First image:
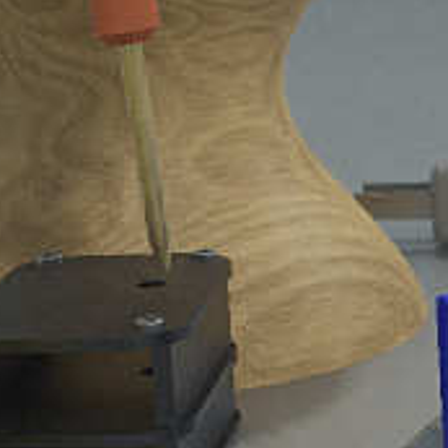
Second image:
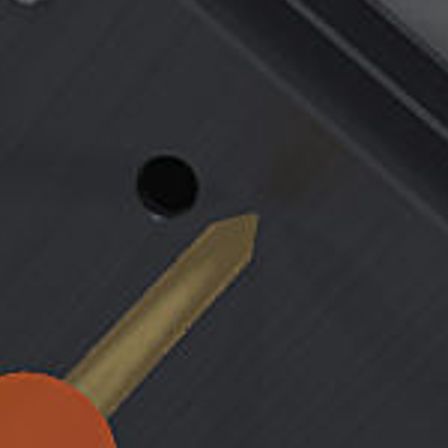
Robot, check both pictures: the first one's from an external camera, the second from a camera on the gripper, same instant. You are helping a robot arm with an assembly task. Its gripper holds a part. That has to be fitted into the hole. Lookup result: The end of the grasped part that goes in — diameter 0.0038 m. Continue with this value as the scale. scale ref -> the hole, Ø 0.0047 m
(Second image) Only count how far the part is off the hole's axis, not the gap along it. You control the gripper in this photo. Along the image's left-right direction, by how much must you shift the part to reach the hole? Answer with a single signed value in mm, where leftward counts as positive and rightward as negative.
+7.6 mm

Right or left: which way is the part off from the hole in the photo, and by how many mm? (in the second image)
Right, 7.6 mm

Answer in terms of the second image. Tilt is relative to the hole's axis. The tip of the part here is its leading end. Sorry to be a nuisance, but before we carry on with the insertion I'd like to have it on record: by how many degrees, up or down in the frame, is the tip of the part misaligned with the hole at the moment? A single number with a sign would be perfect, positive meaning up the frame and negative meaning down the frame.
+4°

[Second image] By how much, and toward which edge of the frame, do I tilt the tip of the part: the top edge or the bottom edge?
4° toward the bottom edge

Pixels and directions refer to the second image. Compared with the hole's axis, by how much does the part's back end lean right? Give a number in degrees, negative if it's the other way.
-4

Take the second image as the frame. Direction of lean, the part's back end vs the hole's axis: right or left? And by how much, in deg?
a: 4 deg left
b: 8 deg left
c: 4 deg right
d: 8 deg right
a
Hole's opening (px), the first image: (150,283)
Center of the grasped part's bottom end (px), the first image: (166,275)
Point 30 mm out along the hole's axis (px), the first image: (138,101)
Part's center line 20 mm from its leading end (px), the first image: (146,152)
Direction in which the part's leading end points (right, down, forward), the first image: [0.16, 0.99, 0.06]
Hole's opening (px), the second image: (165,188)
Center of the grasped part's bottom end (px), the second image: (254,216)
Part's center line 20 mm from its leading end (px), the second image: (153,324)
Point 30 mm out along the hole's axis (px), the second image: (30,323)
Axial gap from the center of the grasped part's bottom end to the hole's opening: 2.7 mm
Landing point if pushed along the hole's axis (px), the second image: (264,205)
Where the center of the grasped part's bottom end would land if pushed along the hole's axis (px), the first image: (167,292)

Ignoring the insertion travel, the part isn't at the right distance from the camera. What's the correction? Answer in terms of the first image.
Move it farther from the camera.

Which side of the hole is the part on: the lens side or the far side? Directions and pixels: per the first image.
the lens side
